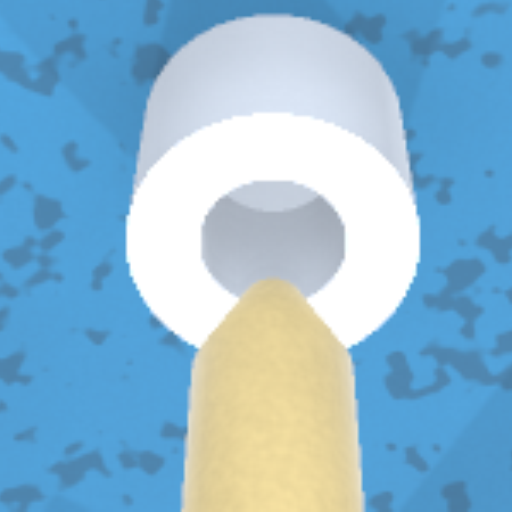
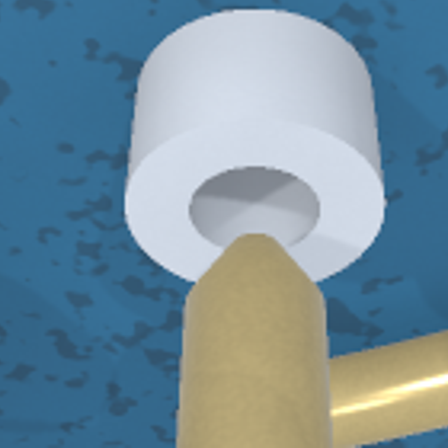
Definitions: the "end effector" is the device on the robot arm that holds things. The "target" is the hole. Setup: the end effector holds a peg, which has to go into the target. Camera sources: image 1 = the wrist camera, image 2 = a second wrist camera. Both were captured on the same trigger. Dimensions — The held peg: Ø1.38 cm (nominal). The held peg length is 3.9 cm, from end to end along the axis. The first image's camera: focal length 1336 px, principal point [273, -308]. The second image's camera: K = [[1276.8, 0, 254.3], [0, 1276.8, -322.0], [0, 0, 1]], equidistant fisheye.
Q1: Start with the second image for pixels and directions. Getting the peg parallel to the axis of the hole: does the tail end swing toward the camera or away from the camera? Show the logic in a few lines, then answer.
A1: If it were straight, the peg would be seen about 49° from end-on
It's seen about 45° from end-on
Its tail end leans 49 - 45 = 4° toward the camera, so its tip points away from the camera
=> Away

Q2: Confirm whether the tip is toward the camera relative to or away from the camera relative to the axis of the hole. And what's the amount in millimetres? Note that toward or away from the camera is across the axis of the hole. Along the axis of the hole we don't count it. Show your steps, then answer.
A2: The second image: tip at [255, 251], hole at [254, 211]
The first image: tip at [272, 303], hole at [272, 243]
Let g be the gap along the axis, d the offset away from the second image's camera, and s the offset to the right in the second image
s ≈ 0.0 mm
In the second image it looks 4.3 mm out along the axis: 0.73 g + 0.68 d = 4.3
In the first image it looks 5.1 mm out along the axis: 0.61 g - 0.79 d = 5.1
Solving: g = 6.9 mm, d = -1.1 mm
=> Toward, 1.1 mm

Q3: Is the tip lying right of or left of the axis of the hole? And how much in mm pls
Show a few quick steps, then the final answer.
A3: Tip at [255, 251], hole at [254, 211]
Gap along the axis ≈ 6.9 mm
Pushed straight in, it lands at [255, 205]
Its miss has a component of 0.3 px right
Scale that way ≈ 9.3 px/mm
Offset = 0.3 / 9.3 = 0.0 mm
=> 0.0 mm
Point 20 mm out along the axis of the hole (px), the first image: [272, 406]
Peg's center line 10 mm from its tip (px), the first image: [272, 393]
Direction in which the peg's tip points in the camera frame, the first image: [0.00, -0.32, 0.95]
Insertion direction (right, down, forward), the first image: [0.00, -0.27, 0.96]
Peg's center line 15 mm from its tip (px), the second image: [255, 360]
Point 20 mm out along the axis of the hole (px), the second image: [254, 356]
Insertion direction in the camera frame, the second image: [0.00, -0.39, 0.92]
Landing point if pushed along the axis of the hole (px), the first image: [272, 252]
